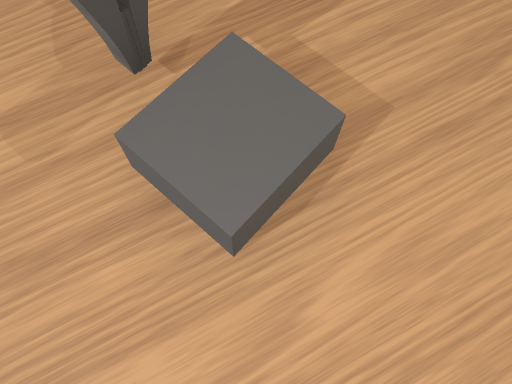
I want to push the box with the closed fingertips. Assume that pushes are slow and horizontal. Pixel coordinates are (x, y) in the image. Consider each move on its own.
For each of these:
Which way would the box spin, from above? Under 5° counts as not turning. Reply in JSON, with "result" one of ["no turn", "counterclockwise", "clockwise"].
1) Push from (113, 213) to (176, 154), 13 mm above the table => {"result": "clockwise"}
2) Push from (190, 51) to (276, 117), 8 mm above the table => {"result": "clockwise"}
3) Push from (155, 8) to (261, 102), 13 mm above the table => {"result": "clockwise"}
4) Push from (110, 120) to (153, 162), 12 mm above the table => {"result": "counterclockwise"}
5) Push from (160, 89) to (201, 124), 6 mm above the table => {"result": "no turn"}
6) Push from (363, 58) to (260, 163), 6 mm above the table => {"result": "clockwise"}
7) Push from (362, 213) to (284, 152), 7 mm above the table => {"result": "counterclockwise"}
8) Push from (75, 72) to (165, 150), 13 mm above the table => {"result": "counterclockwise"}
